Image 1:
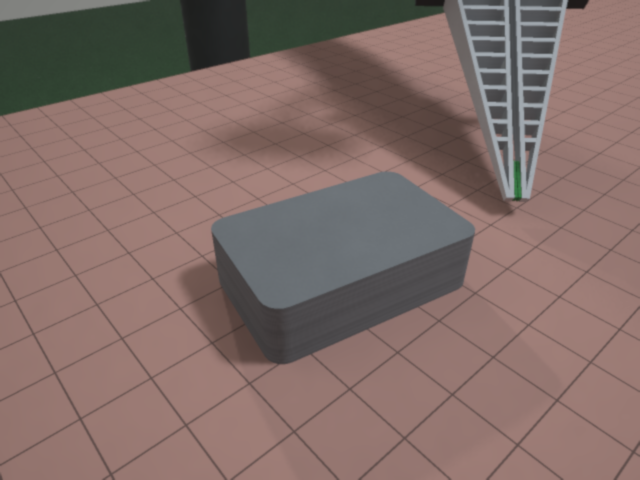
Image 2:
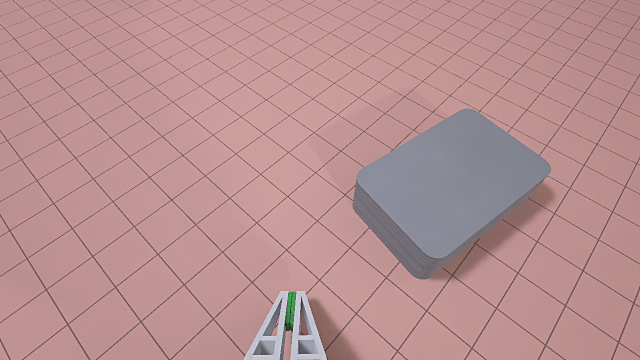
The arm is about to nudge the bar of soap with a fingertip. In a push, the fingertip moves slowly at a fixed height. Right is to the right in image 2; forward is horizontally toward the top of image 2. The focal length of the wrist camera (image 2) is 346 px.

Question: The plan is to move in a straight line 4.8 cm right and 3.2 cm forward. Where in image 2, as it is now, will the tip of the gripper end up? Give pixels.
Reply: (398, 225)

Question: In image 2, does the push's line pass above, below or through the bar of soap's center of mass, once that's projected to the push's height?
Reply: Through it

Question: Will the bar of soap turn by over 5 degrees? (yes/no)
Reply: no

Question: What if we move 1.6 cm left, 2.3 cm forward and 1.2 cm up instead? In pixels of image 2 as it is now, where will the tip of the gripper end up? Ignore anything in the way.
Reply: (255, 231)
